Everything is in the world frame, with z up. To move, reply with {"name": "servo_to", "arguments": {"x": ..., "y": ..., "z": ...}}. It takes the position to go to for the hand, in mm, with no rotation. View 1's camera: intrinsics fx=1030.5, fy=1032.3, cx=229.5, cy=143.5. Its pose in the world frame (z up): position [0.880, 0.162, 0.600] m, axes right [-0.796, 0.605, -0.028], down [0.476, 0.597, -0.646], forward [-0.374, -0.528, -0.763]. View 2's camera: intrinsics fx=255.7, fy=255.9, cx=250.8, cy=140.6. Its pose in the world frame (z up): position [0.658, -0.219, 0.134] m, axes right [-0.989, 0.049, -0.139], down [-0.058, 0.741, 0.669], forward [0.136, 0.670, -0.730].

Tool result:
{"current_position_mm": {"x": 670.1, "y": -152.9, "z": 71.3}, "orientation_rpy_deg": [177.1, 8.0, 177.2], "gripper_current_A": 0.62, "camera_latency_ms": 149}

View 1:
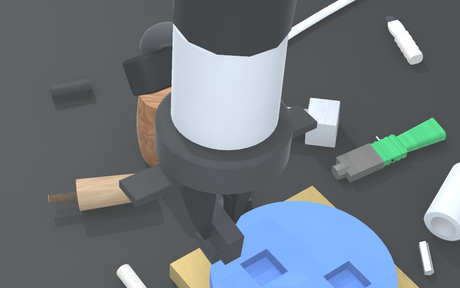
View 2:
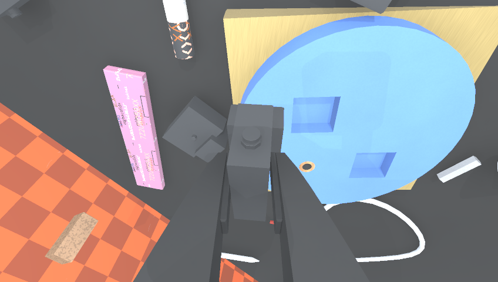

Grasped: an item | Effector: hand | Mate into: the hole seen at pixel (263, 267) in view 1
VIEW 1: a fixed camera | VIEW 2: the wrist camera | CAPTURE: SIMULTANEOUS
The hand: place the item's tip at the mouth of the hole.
{"name": "servo_to", "arguments": {"x": 644.1, "y": -136.4, "z": 42.1}}
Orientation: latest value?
[177.1, 8.0, 177.2]
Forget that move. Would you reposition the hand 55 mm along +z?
{"name": "servo_to", "arguments": {"x": 670.1, "y": -152.9, "z": 126.3}}
